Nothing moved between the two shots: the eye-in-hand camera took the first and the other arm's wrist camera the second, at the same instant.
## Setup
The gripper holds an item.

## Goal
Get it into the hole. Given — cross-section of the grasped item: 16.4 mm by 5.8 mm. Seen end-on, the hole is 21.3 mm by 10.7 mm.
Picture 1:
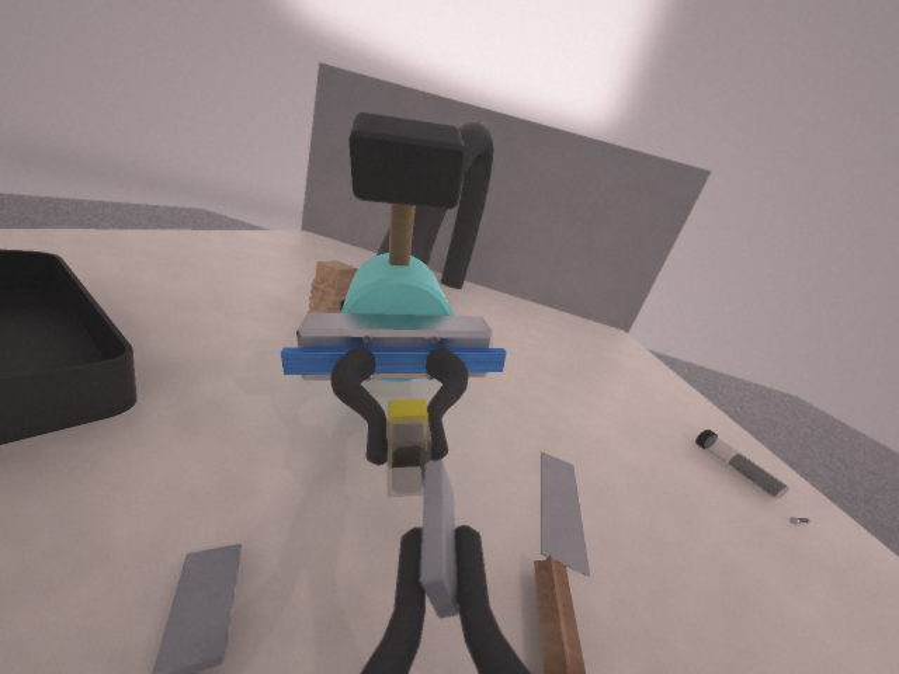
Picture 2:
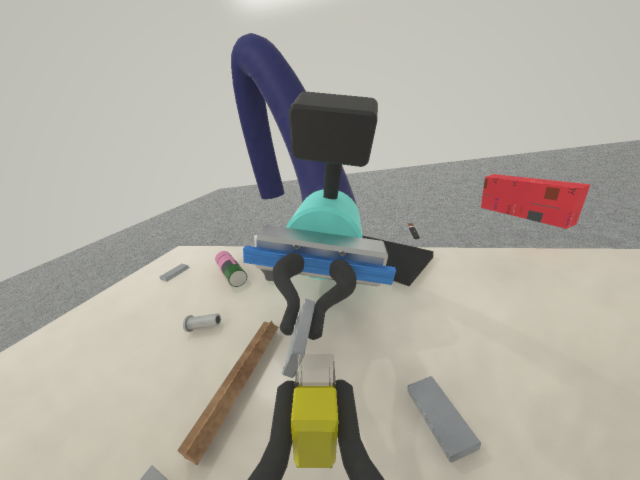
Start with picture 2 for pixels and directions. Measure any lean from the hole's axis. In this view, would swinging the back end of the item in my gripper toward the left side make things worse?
No
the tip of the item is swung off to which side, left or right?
left
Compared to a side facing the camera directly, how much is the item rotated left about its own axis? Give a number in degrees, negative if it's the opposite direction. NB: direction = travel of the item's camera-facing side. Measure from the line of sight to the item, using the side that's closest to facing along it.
-7
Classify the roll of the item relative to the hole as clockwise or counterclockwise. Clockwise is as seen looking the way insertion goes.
counterclockwise
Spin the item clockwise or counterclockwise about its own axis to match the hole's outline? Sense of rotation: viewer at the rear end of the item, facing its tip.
clockwise
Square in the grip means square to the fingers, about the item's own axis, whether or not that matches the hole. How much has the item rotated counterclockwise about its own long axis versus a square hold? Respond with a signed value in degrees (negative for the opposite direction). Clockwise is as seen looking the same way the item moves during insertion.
13
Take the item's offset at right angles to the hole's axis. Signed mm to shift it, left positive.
-10 mm
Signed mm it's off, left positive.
10 mm
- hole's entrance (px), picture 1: (408, 470)
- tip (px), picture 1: (439, 477)
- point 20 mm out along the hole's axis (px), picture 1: (411, 529)
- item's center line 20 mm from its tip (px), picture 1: (440, 539)
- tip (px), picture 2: (292, 366)
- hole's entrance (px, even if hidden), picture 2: (315, 375)
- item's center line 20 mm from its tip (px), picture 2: (301, 329)
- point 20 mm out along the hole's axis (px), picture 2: (316, 335)
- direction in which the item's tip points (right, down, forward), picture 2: [-0.12, 0.41, -0.91]
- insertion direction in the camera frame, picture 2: [0.00, 0.41, -0.91]
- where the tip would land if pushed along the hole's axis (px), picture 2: (291, 374)
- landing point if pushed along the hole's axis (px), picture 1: (438, 468)
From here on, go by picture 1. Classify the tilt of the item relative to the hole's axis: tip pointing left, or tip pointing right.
right
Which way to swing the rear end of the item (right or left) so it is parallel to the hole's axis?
right
